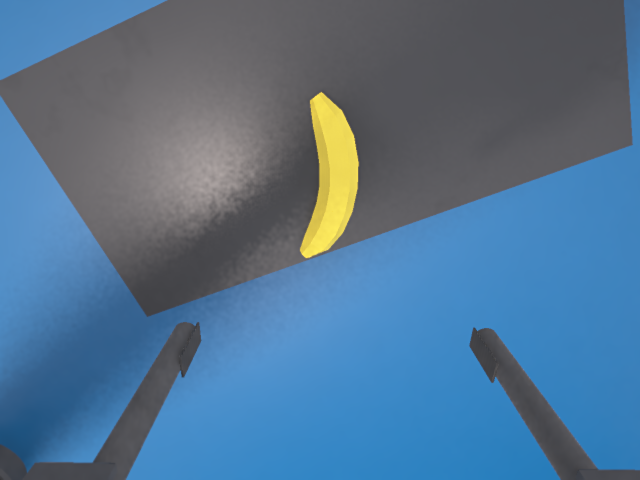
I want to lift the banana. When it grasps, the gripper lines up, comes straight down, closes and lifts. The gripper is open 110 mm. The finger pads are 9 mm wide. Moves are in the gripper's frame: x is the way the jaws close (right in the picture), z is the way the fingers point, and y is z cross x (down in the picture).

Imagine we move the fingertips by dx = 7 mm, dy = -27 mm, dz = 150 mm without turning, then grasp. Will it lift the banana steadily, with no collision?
Yes.

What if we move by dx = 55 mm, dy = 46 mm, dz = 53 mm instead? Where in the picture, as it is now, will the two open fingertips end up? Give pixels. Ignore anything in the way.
[328, 343] and [513, 347]

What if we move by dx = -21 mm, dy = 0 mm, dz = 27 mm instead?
[172, 295] and [404, 300]
